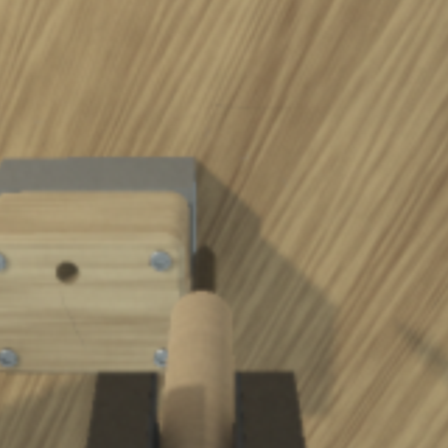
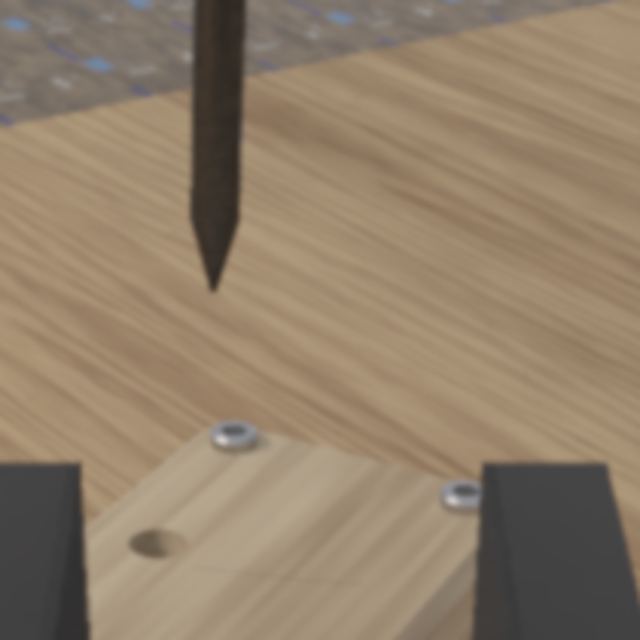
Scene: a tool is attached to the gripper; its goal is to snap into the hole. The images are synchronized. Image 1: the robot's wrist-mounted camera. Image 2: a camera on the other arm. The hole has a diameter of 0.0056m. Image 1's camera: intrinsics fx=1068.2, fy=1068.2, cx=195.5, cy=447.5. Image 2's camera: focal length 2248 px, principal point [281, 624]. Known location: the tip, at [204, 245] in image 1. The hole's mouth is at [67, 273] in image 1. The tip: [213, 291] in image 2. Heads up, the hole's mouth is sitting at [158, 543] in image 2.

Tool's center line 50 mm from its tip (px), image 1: [200, 358]
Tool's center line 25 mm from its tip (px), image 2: [218, 51]
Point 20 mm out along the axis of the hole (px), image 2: [160, 345]
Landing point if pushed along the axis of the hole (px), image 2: [211, 386]
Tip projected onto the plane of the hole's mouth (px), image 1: [205, 226]

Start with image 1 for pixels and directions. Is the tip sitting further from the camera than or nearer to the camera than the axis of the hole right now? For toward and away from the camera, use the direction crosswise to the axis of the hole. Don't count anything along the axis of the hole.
Nearer

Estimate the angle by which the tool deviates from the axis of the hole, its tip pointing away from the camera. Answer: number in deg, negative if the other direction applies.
0
